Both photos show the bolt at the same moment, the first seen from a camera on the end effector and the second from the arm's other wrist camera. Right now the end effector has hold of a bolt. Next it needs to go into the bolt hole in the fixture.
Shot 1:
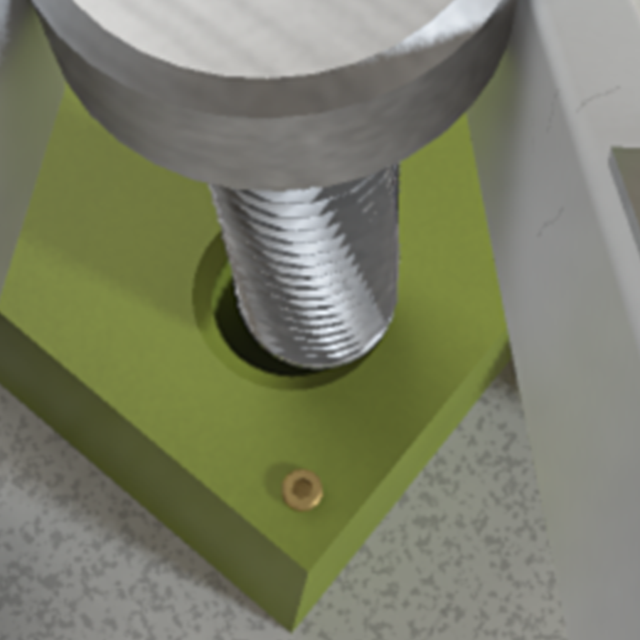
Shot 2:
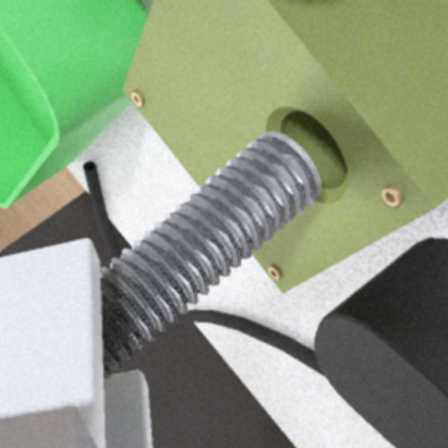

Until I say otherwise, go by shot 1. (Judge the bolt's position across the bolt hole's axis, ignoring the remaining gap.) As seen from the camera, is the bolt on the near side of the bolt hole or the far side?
near
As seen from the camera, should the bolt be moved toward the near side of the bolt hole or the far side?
far
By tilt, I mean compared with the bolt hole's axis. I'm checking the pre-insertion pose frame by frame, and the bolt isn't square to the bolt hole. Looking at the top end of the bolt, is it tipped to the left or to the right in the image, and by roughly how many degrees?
To the left, about 5°
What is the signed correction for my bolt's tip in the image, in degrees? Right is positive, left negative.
-5°
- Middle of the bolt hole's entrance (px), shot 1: (292, 293)
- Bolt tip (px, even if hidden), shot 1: (319, 295)
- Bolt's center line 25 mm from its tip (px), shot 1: (307, 193)
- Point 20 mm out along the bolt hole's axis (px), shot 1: (301, 218)
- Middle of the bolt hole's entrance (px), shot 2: (304, 156)
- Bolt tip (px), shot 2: (291, 164)
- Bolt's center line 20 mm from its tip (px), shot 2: (209, 234)
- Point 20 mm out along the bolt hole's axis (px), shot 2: (224, 216)
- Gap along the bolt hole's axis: 5.2 mm
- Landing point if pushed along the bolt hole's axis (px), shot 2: (312, 149)
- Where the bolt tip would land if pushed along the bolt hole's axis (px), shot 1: (316, 312)
